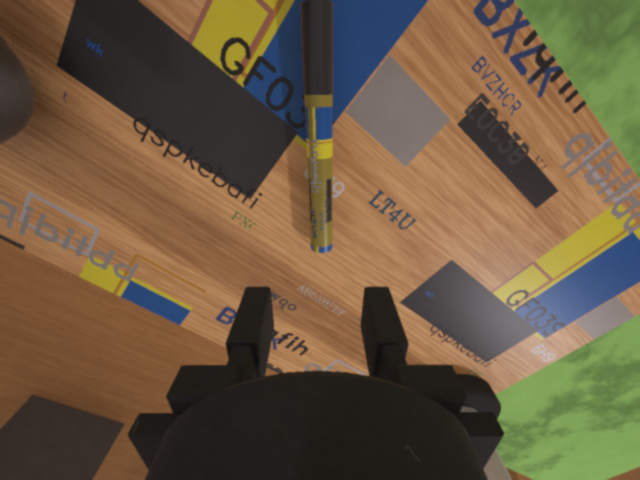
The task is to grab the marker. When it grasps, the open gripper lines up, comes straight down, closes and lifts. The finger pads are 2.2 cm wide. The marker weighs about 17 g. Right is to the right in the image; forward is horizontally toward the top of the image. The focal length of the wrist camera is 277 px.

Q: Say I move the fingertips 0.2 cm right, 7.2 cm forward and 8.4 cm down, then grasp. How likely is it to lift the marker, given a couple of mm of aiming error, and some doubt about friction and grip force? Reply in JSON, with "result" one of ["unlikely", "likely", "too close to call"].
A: {"result": "likely"}

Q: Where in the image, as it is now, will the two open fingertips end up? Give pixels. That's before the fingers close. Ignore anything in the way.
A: [286, 116] and [354, 116]

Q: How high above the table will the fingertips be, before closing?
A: 0.7 cm

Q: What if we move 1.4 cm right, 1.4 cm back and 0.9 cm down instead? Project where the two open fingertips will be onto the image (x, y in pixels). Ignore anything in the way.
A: [306, 315] and [386, 315]

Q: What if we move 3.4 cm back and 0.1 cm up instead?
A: [278, 359] and [357, 359]

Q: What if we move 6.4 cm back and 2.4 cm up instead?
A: [276, 442] and [359, 442]
